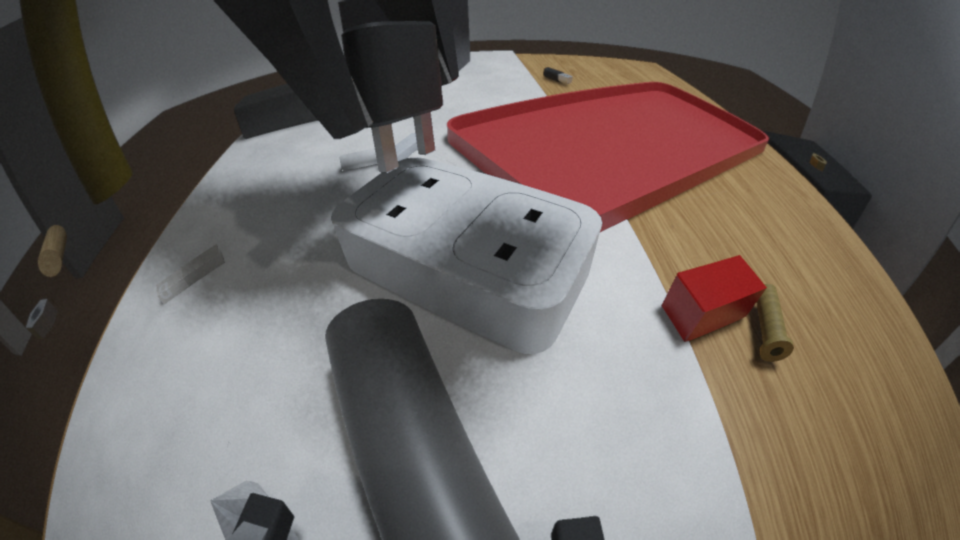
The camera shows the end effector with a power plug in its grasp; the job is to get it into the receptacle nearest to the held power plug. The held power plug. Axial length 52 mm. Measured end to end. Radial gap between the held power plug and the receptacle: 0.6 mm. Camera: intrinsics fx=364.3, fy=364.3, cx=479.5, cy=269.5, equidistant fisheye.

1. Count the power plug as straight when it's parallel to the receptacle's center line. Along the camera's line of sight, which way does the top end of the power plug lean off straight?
Away from the camera

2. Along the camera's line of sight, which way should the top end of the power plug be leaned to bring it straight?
Toward the camera

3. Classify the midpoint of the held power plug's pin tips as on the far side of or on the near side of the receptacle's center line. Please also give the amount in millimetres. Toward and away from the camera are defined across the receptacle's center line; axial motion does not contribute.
Far side, 0.9 mm
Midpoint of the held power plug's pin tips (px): (409, 161)
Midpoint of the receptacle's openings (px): (413, 196)
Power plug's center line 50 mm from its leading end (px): (390, 30)
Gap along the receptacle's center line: 15.8 mm
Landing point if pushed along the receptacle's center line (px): (414, 195)
